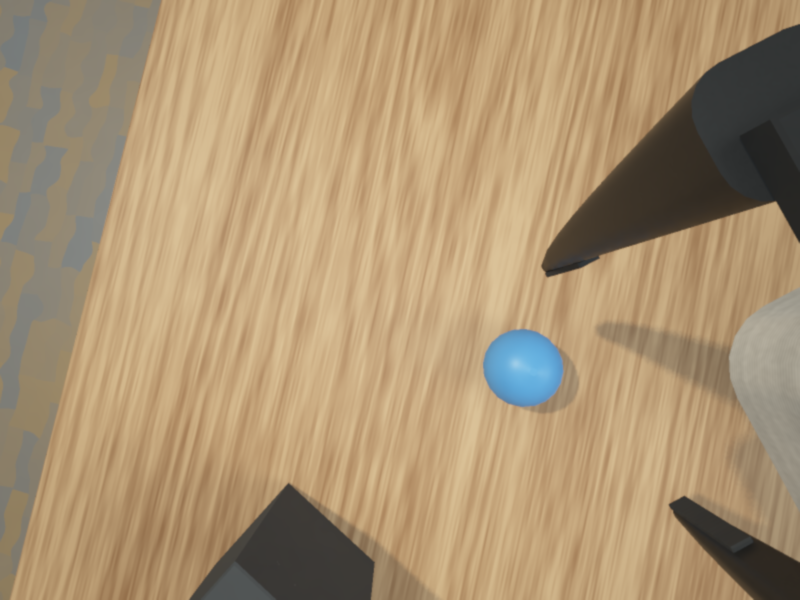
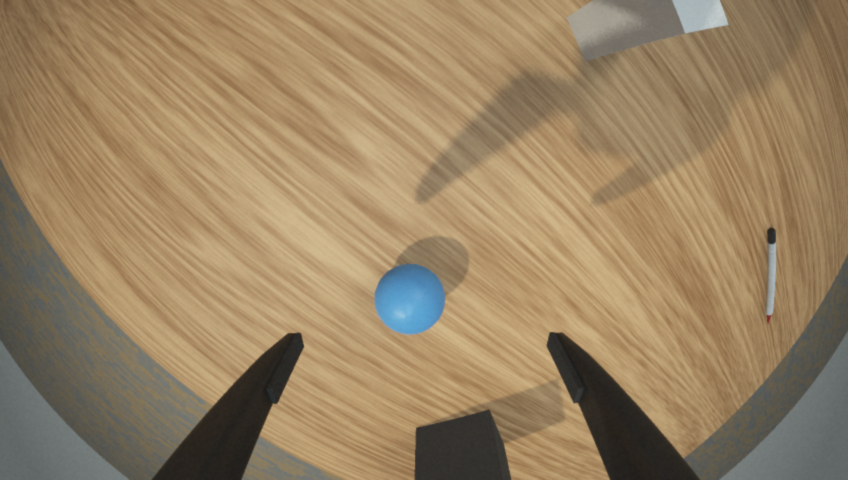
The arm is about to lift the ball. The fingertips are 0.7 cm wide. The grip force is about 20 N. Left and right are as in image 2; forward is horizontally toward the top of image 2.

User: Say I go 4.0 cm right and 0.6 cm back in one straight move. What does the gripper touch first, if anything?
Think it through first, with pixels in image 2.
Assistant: Path of the gripper's tip: [425, 343] to [526, 352]
Height above the table: 8.0 cm to 8.0 cm
Nothing is in the way.
Answer: Nothing
